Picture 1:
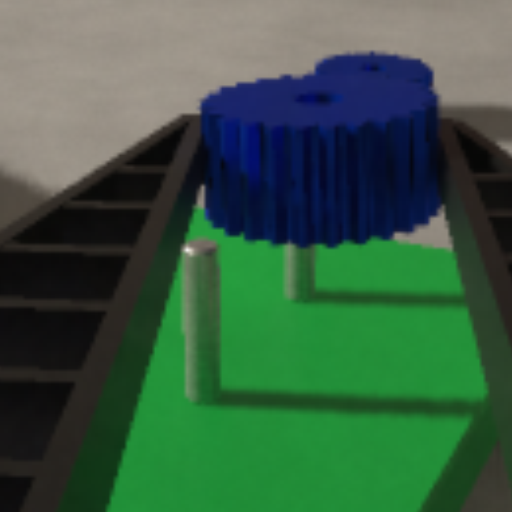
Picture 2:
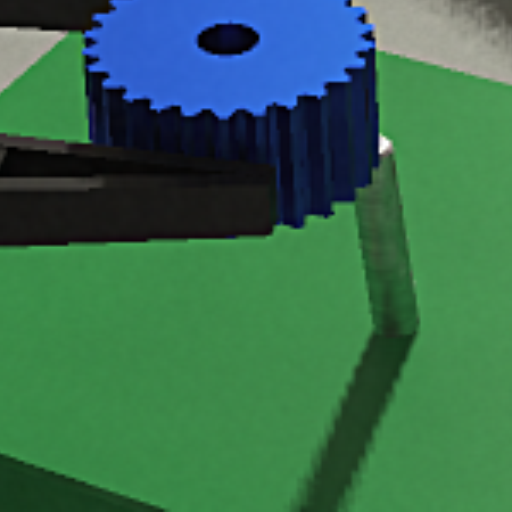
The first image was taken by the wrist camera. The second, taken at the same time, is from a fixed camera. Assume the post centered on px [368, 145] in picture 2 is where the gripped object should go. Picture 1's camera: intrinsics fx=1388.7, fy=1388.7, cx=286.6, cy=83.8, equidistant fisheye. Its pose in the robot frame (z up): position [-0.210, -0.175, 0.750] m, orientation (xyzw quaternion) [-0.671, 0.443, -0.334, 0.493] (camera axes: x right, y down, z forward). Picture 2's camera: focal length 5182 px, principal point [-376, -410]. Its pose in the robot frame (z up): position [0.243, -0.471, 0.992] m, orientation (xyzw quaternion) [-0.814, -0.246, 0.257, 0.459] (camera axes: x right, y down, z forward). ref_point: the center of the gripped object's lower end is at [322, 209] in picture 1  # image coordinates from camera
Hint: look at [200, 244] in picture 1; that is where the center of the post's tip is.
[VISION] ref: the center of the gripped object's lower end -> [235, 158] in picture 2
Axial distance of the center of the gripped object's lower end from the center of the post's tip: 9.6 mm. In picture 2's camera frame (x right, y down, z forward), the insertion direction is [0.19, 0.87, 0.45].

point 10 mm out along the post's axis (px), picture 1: [200, 177]
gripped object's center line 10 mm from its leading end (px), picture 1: [320, 134]
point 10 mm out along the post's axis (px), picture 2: [356, 69]
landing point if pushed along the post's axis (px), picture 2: [248, 232]
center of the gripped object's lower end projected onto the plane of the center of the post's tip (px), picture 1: [321, 276]
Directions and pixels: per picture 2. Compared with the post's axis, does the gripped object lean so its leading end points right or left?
left
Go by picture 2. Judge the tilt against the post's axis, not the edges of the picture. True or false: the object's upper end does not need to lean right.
true
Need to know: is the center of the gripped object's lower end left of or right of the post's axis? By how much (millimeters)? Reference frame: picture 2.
14.2 mm left
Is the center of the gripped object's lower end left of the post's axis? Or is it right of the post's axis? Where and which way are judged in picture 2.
left
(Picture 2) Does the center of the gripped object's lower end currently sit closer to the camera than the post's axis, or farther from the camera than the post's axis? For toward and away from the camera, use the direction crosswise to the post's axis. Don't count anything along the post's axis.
closer
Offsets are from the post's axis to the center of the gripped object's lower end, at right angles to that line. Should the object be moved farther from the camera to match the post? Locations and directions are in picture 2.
Yes
